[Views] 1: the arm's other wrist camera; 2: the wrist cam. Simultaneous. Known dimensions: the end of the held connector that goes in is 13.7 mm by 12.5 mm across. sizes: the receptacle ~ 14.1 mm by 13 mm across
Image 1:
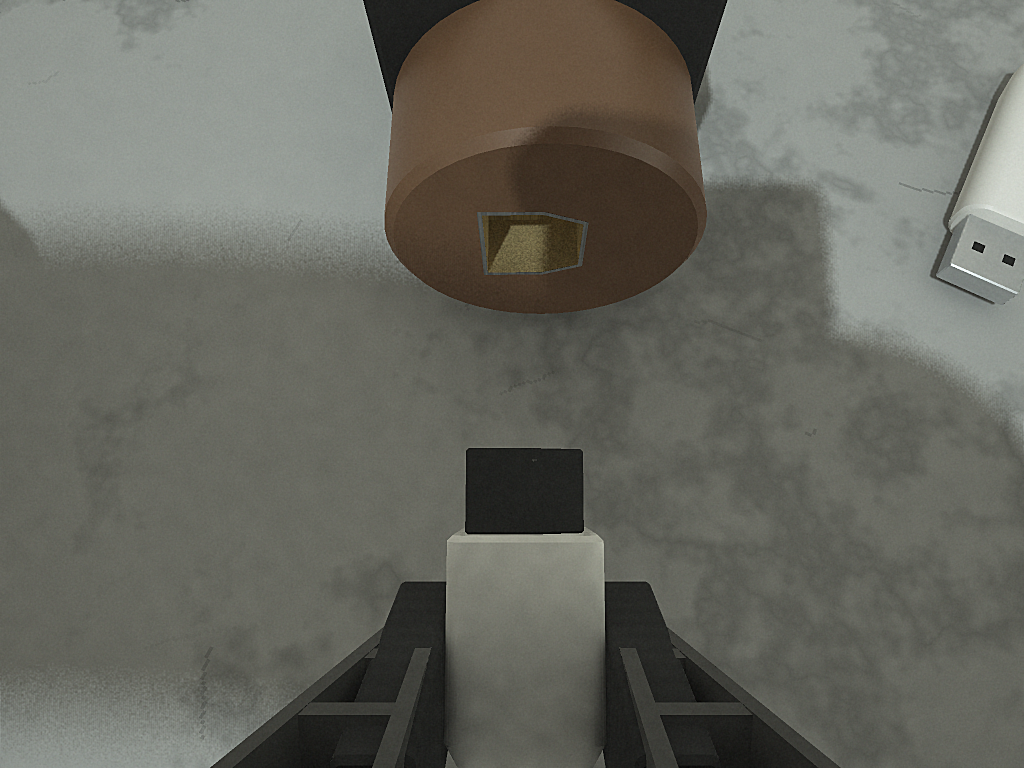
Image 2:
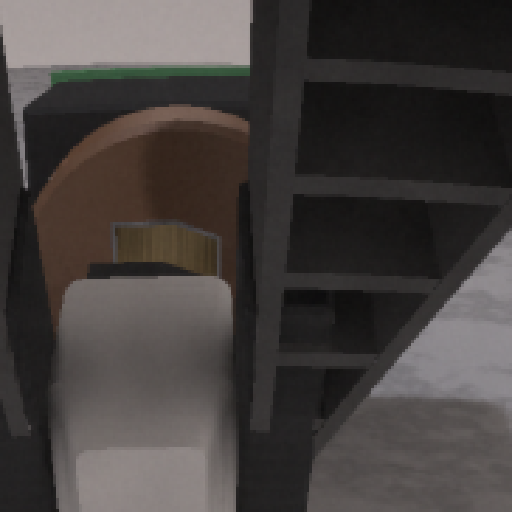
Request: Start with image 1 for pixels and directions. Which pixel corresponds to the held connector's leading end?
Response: [525, 451]

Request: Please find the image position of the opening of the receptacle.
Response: [532, 245]

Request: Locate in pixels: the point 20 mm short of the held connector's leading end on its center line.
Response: [525, 631]

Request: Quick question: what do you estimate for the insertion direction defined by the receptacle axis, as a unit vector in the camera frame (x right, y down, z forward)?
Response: [-0.01, -0.94, 0.35]

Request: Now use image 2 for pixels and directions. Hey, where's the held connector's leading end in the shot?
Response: [152, 316]

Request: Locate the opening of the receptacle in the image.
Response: [167, 275]

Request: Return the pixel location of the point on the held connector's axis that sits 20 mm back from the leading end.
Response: [147, 414]

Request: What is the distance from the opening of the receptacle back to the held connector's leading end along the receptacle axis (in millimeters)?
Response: 29.6 mm

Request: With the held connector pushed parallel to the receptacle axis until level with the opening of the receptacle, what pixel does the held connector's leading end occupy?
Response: [157, 255]

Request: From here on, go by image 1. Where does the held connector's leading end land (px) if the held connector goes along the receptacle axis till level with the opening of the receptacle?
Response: [523, 233]

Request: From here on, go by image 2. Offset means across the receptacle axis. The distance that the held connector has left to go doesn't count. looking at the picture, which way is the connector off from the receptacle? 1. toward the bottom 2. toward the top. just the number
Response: 2

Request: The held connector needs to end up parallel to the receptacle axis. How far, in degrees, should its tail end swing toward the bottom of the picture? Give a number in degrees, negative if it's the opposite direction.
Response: -12

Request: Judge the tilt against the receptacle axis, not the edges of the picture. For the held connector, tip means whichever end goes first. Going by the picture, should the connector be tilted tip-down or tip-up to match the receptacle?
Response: tip-down

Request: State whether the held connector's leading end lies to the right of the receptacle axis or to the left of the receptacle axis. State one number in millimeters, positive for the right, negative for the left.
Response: -1.3

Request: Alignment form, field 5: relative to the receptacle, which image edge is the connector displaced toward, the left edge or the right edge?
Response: Left edge

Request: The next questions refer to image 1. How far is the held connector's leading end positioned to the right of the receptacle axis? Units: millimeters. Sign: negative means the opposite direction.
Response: -1.2

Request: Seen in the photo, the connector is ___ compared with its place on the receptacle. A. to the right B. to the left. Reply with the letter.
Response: B
